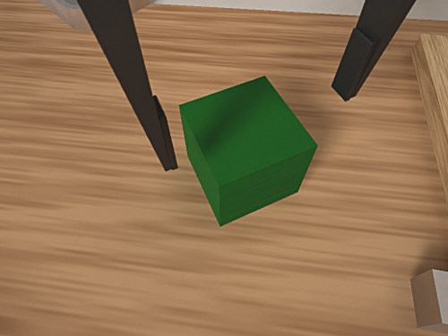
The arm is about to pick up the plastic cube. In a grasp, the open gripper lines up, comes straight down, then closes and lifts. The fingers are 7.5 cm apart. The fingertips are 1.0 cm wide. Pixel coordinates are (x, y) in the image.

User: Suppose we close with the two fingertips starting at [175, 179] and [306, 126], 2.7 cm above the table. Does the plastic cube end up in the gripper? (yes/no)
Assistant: yes
